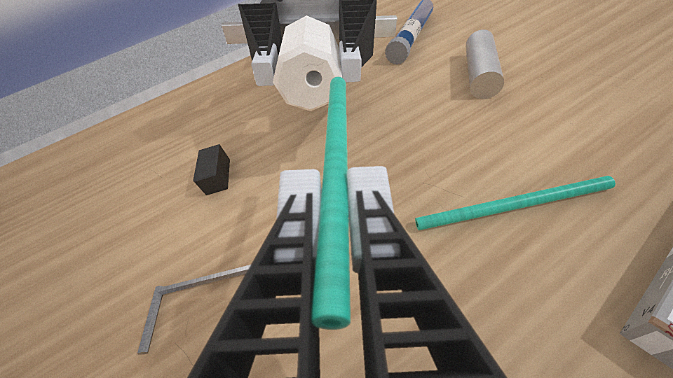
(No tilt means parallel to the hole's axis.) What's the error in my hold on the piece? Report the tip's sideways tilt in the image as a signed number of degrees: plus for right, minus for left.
3.2°

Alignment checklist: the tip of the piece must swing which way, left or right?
left

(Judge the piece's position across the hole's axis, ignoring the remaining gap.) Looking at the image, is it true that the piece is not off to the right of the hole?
No

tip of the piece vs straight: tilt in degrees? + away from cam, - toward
+4.2°

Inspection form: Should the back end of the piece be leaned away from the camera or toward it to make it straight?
The back end should be leaned 4.2° away from the camera.

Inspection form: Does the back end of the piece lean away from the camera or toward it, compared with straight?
The back end leans 4.2° toward the camera.

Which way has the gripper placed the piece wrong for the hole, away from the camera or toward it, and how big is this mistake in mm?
Toward the camera, 8 mm.

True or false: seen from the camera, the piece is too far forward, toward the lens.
True

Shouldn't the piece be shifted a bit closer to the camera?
No
